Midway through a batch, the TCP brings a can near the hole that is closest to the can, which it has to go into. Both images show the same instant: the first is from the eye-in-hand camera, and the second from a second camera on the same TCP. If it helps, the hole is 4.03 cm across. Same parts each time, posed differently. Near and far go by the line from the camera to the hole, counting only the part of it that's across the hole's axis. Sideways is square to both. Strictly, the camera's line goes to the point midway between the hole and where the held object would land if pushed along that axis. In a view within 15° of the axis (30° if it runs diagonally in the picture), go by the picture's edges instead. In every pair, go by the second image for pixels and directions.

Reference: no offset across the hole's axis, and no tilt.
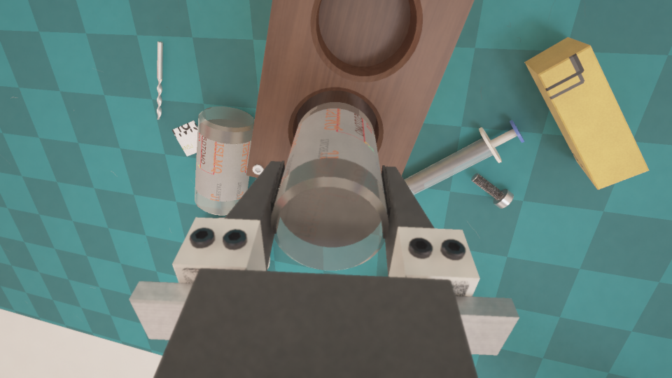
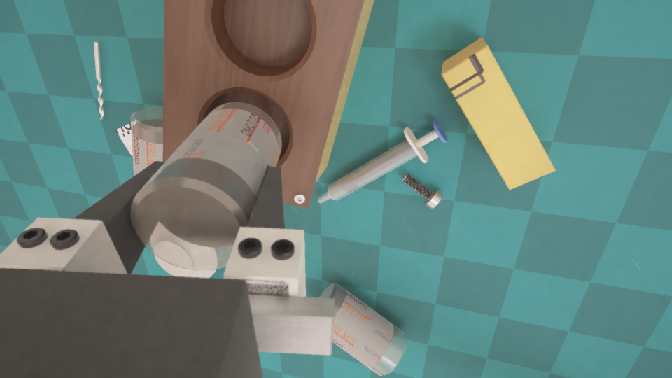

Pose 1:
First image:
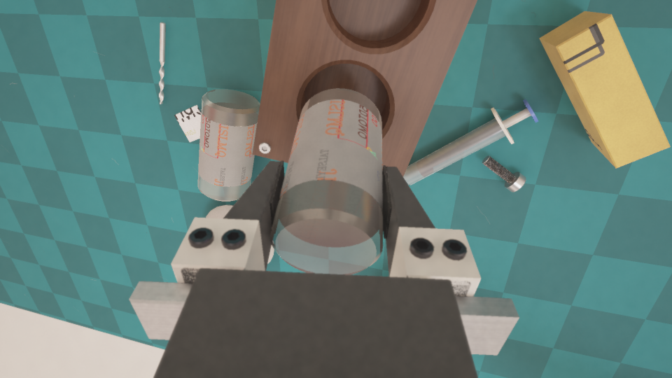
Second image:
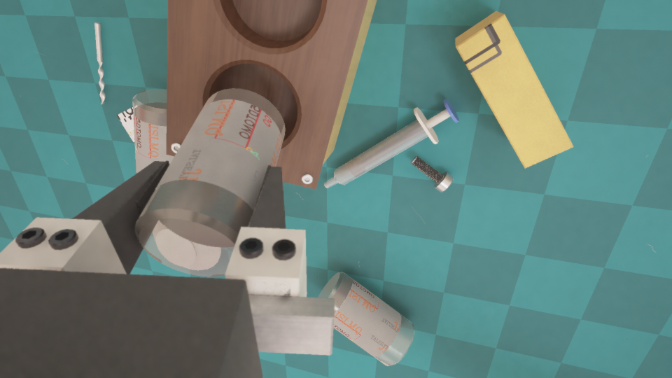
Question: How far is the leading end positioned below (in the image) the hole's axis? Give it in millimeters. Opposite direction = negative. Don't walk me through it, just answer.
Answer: 2.8
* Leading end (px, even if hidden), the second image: (245, 121)
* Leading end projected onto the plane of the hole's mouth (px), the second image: (249, 116)
